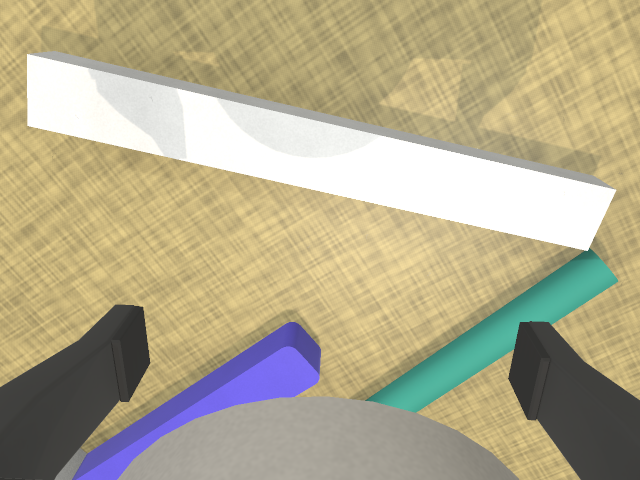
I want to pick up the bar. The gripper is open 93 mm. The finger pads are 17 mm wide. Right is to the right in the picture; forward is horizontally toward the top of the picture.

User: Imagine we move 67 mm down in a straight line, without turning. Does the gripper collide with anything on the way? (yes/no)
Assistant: no
